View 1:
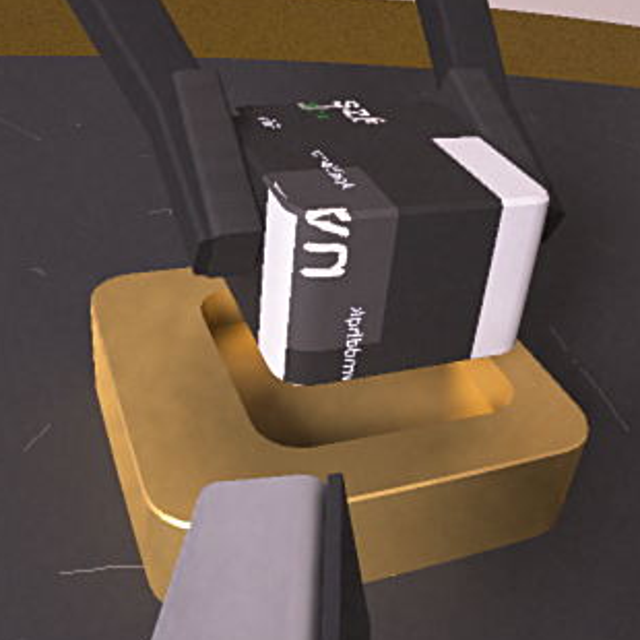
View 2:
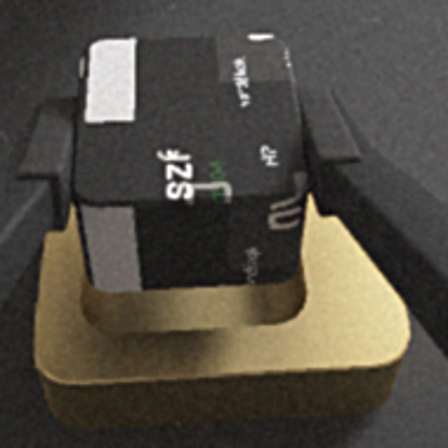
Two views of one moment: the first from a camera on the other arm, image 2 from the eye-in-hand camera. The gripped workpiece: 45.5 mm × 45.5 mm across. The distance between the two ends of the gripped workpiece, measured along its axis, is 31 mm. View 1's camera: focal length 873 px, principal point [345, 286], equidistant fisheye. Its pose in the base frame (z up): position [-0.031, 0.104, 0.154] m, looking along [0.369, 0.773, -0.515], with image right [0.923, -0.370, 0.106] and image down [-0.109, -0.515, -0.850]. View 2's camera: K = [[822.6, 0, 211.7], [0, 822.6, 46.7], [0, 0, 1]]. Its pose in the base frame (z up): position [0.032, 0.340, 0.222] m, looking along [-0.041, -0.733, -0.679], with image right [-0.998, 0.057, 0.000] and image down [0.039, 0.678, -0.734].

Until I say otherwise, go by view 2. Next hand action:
It's lined up and straight, so push it straight in.
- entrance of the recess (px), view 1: [351, 346]
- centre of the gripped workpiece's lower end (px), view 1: [359, 300]
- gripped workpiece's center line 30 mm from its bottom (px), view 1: [379, 149]
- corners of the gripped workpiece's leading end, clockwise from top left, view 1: [213, 254], [414, 234], [520, 350], [284, 390]
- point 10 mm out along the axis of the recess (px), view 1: [357, 302]
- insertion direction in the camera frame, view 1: [-0.11, 0.85, 0.52]
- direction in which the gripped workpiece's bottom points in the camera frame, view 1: [-0.10, 0.85, 0.52]
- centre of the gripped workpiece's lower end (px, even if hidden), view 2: [190, 201]
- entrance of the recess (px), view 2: [191, 230]
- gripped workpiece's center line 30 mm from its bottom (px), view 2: [188, 111]
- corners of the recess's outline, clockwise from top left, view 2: [90, 153], [284, 144], [312, 323], [78, 335]
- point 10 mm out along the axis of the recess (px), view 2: [190, 205]
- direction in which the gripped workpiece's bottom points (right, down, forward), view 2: [0.00, 0.73, 0.68]
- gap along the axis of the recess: 11 mm
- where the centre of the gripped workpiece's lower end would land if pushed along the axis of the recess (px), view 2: [191, 228]
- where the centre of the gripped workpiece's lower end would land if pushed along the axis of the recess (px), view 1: [352, 347]
